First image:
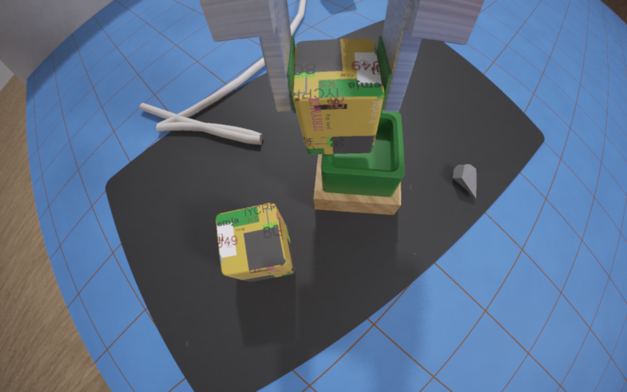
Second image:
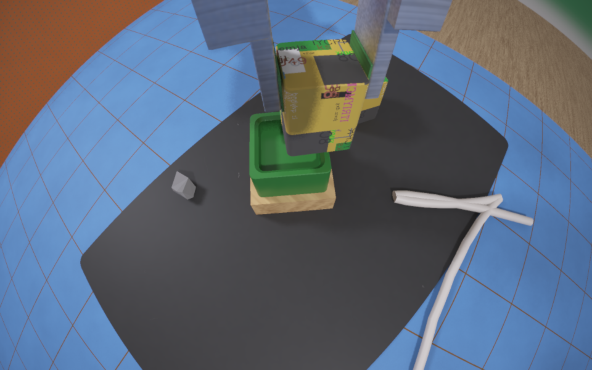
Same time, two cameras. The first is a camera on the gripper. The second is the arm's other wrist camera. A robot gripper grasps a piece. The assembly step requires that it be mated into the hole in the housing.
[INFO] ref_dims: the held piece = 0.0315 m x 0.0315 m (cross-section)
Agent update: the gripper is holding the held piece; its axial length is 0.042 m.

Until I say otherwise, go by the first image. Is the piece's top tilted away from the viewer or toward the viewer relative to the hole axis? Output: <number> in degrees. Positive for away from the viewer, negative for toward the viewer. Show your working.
Leading end at [338, 125]
30 mm back along its center line: [337, 86]
If it were straight, that would be at [340, 83]
The difference has a component of 3.4 px toward the viewer
At about 1.76 px/mm, that's 3.4 / 1.76 = 1.9 mm
Its top leans asin(1.9 / 30) = 4° that way, so its leading end points away from the viewer
So: -4

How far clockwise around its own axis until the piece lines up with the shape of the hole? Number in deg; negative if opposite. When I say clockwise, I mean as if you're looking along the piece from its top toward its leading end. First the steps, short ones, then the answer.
Across its leading end, its midline runs from [307, 127] to [369, 125]
Matched to the hole, that would run from [308, 124] to [369, 127]
So it's rolled about 5° anticlockwise
So: 5

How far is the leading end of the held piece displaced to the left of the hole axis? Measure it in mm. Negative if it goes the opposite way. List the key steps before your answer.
Leading end at [338, 125], hole at [364, 138]
Gap along the axis ≈ 9.9 mm
Pushed straight in, it lands at [338, 136]
Its miss has a component of 26.0 px to the left
Scale that way ≈ 1.92 px/mm
Offset = 26.0 / 1.92 = 13.5 mm
So: 13.5
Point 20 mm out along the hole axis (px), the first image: [368, 115]
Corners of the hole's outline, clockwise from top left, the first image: [334, 112], [393, 116], [395, 169], [330, 164]
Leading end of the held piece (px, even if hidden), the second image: [313, 128]
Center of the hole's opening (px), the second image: [288, 140]
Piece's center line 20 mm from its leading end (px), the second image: [316, 100]
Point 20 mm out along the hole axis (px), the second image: [285, 117]
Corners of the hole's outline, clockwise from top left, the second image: [257, 119], [314, 114], [321, 164], [258, 170]
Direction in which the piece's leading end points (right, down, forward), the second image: [-0.01, 0.46, 0.89]
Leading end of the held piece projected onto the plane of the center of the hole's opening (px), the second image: [313, 138]

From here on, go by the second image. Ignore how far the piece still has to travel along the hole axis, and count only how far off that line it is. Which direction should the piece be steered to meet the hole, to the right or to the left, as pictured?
It should be steered to the left.

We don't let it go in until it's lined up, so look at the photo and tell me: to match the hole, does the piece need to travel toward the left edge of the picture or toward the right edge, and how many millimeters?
Toward the left edge, 13.6 mm
